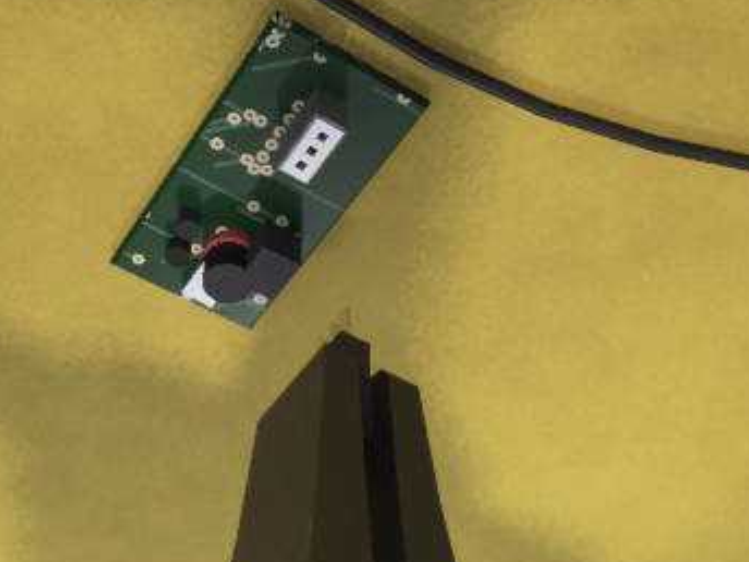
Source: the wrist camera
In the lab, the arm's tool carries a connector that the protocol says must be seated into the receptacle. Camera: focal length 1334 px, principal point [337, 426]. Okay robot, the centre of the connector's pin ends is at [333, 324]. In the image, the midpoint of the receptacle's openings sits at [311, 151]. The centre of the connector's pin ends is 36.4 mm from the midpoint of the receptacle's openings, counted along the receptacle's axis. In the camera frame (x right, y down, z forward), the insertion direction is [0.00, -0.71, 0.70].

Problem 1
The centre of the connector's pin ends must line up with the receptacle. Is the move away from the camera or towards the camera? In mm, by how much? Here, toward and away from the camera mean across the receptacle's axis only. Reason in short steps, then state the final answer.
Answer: Leading end at [333, 324], receptacle at [311, 151]
Gap along the axis ≈ 36.4 mm
Pushed straight in, it lands at [333, 136]
Its miss has a component of 15.6 px towards the camera
Scale that way ≈ 6.67 px/mm
Offset = 15.6 / 6.67 = 2.3 mm
Final answer: 2.3 mm away

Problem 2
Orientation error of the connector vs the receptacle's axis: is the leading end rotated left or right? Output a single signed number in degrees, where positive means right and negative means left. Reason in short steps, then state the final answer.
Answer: Leading end at [333, 324]
10 mm back along its center line: [332, 388]
If it were straight, that would be at [332, 388]
The difference has a component of 0.1 px left
At about 9.72 px/mm, that's 0.1 / 9.72 = 0.0 mm
Its back end leans asin(0.0 / 10) = 0° that way
Final answer: 0

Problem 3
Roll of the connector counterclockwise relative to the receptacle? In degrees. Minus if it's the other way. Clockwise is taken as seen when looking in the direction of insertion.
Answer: 0

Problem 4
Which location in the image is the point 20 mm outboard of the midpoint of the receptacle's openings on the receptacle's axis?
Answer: [309, 247]

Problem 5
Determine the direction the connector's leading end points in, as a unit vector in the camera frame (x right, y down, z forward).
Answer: [0.00, -0.71, 0.70]

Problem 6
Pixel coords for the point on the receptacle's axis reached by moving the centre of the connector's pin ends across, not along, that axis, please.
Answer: [307, 340]
